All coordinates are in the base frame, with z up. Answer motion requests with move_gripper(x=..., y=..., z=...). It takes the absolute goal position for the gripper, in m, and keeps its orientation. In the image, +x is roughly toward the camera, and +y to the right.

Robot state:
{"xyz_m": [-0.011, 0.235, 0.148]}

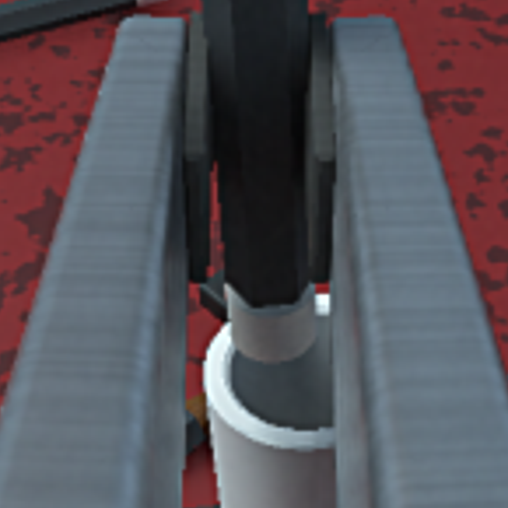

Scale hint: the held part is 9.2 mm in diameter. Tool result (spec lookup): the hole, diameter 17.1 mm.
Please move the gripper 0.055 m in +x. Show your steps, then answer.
Now at [-0.011, 0.235, 0.148]
Move by [0.055, 0.000, 0.000]
x: -0.011 + 0.055 = 0.044
y: 0.235 + 0.000 = 0.235
z: 0.148 + 0.000 = 0.148
Final answer: move_gripper(x=0.044, y=0.235, z=0.148)
